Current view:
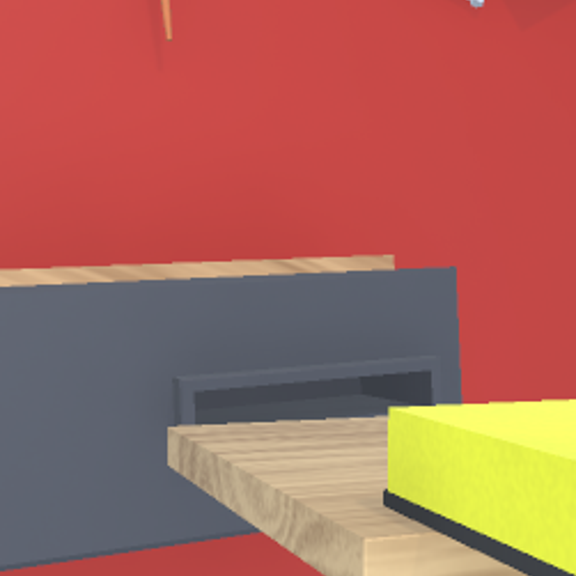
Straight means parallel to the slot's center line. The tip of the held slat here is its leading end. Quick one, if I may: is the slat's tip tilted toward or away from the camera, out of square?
Away
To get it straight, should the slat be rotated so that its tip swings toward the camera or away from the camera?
Toward the camera
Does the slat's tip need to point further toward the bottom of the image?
Yes
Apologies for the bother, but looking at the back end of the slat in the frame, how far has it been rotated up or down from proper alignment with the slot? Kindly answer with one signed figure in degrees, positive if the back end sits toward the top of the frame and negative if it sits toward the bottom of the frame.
-2°
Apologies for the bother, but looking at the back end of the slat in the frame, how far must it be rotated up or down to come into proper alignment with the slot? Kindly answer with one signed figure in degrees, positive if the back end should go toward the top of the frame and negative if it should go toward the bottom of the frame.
+2°
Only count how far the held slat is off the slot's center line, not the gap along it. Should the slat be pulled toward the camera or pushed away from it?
pushed
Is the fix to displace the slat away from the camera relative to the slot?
Yes
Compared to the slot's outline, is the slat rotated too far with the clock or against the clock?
with
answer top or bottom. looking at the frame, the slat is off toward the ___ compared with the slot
bottom
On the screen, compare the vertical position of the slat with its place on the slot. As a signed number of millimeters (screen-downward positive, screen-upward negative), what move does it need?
-6.6 mm
